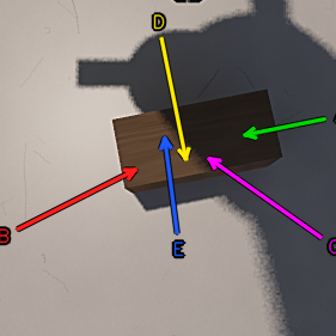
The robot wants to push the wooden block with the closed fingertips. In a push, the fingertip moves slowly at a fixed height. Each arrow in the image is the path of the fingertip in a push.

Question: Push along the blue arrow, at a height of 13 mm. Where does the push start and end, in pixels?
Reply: From (177, 232) to (164, 138)

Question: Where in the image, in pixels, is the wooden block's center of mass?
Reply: (195, 144)

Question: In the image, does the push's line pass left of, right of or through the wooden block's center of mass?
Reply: Left of it

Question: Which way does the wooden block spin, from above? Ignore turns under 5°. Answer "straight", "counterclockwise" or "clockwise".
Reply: clockwise
